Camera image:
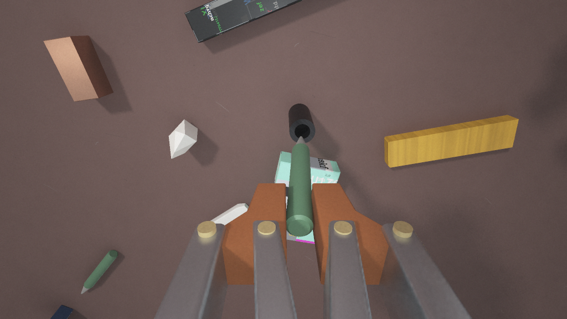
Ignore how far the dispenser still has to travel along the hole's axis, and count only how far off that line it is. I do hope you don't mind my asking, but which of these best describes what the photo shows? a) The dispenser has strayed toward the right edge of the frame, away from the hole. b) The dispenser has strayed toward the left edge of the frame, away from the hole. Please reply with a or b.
b
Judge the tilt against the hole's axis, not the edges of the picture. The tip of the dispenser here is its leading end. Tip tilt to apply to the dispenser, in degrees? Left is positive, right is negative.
+4°
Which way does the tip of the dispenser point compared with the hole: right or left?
Right
